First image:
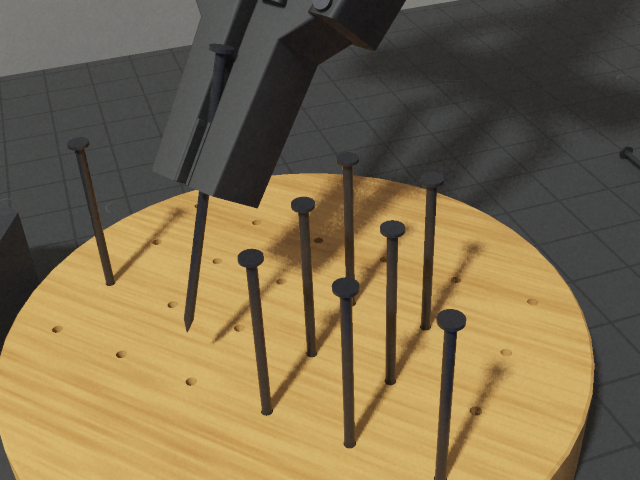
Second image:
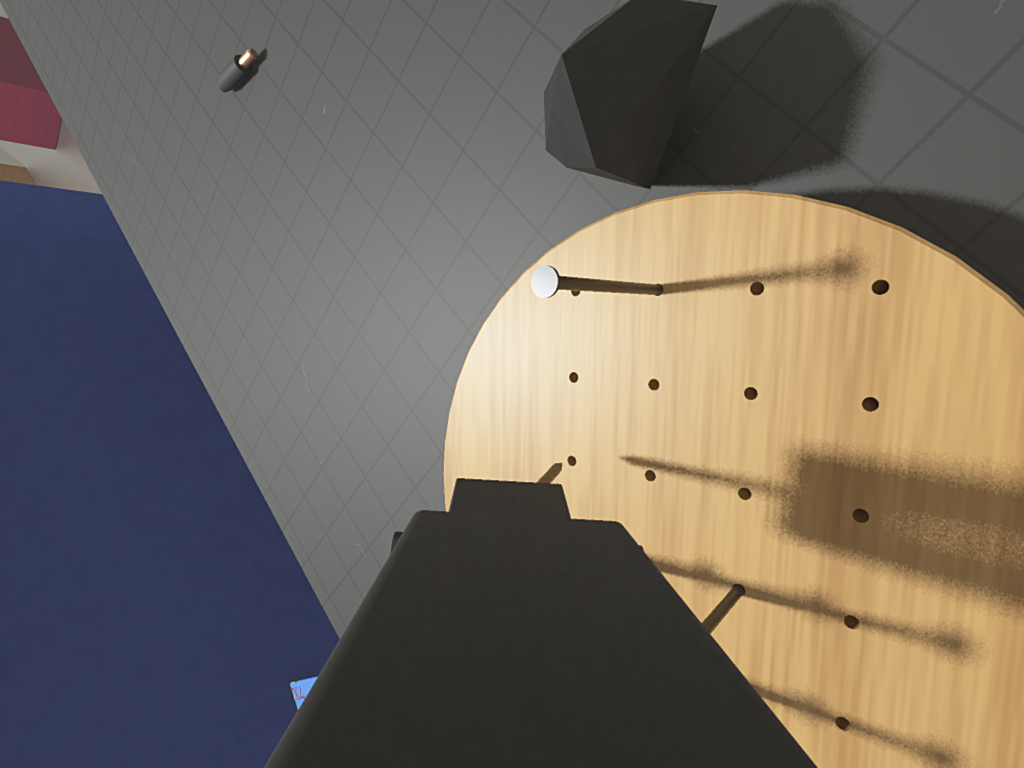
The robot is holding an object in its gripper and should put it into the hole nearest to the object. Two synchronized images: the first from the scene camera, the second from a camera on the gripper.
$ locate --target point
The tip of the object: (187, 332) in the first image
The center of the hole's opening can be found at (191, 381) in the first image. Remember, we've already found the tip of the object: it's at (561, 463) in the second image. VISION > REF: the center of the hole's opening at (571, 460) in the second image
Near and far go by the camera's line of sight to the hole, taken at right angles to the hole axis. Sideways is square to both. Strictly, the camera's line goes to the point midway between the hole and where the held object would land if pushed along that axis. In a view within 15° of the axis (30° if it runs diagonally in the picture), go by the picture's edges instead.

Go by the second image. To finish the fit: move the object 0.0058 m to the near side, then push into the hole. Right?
No. That move goes the wrong way. Swing the object's back end 11° toward the top of the picture and 13° to the far side, pivoting on its tip. Shift the object 0.0058 m to the far side. Then slide it straight in.
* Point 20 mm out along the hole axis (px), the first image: (182, 329)
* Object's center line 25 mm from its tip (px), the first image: (196, 252)
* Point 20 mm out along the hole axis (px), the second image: (533, 475)
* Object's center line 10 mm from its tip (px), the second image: (550, 475)
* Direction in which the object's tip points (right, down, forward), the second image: [0.36, -0.19, 0.91]
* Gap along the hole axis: 0.0136 m
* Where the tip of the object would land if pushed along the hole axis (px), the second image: (586, 454)
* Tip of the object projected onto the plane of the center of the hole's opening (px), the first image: (193, 367)

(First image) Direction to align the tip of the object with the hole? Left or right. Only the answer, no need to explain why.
Left
